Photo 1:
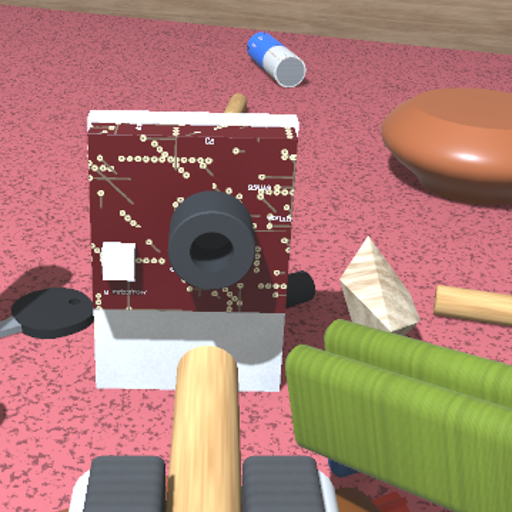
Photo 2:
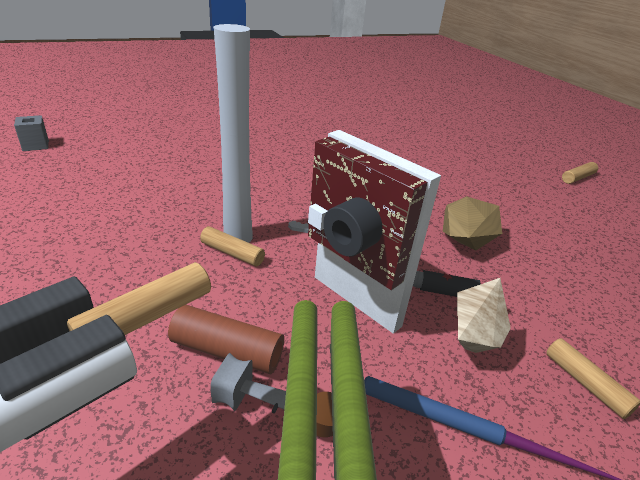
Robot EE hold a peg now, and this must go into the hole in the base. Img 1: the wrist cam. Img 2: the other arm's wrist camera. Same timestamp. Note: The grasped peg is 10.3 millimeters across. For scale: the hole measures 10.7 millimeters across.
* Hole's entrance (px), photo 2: [341, 232]
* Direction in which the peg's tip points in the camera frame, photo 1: [0.02, -0.42, 0.91]
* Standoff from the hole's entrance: 62.8 mm
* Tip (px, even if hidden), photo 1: [207, 369]
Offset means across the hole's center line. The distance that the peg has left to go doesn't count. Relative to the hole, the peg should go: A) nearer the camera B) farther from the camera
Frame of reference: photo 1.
B
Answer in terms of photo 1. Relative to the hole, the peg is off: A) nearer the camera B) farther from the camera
A
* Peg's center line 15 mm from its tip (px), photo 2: [157, 298]
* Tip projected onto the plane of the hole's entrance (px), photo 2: [341, 210]
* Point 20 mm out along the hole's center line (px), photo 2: [305, 251]
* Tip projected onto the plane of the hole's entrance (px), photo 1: [206, 215]
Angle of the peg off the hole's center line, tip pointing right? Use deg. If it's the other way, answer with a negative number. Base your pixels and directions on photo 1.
1
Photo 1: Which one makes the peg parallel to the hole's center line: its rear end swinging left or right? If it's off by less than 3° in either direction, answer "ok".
ok
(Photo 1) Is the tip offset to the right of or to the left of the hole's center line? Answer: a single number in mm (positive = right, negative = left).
-1.2
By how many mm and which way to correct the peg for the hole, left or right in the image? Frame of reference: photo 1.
1.2 mm right
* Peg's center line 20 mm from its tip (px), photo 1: [205, 450]
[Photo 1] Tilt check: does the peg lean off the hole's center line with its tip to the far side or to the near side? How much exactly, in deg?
Near side, 1°
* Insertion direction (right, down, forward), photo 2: [0.71, -0.36, 0.61]
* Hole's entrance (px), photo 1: [211, 251]
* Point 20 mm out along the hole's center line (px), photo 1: [212, 293]
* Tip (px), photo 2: [202, 277]
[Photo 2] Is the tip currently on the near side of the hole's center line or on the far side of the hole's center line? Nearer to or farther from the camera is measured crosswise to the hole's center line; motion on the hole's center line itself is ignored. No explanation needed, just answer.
Near side
